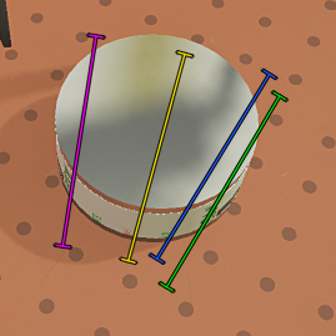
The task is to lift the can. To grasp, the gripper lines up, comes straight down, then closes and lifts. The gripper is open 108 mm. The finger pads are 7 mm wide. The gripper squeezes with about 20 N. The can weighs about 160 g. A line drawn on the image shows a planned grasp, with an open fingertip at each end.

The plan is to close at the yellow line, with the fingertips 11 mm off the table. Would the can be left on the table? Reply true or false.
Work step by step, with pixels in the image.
Open fingertips: [128, 260] and [184, 54]
Way in: clear.
The fingers overlap it by 24 mm from their tips.
Width at the pads: 84 mm
Once gripped, the pads press on it head-on.
Weight: about 160 g
Center of mass: [153, 136], 4 mm horizontally from the middle of where it's gripped
The pads can hold that.
Answer: false
